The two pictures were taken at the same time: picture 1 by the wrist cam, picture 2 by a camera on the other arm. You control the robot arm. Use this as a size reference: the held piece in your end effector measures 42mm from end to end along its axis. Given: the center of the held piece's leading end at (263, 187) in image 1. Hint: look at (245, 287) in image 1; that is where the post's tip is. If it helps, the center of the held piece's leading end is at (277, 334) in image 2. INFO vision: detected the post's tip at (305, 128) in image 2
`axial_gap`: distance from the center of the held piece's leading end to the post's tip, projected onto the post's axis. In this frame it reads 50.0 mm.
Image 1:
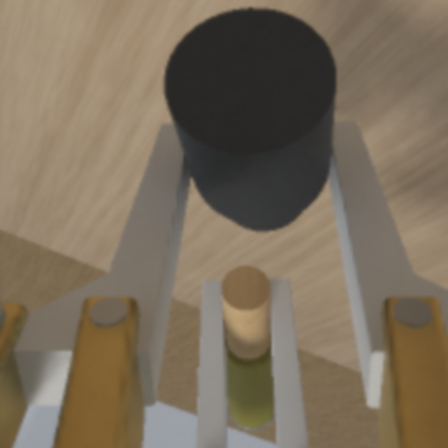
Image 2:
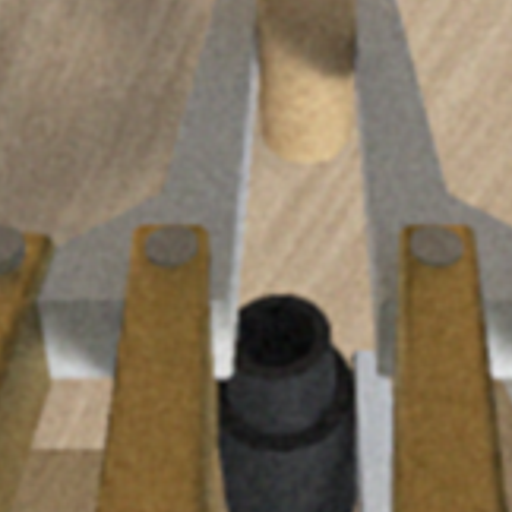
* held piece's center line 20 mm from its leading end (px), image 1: (258, 143)
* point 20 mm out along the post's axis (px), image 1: (243, 250)
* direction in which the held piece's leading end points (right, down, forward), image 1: [0.09, 0.48, 0.87]
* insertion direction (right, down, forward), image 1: [0.04, 0.64, 0.77]
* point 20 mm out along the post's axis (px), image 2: (305, 214)
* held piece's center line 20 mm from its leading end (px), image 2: (284, 411)
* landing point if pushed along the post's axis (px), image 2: (271, 142)
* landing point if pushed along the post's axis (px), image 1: (264, 296)
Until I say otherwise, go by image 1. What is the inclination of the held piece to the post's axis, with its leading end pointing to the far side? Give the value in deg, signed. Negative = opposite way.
11
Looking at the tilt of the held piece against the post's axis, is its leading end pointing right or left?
right
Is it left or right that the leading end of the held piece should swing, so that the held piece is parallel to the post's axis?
left
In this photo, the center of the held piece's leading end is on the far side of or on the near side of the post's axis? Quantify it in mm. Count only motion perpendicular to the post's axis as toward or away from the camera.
2.5 mm to the near side
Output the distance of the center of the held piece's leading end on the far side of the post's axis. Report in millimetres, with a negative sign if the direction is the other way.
-2.5
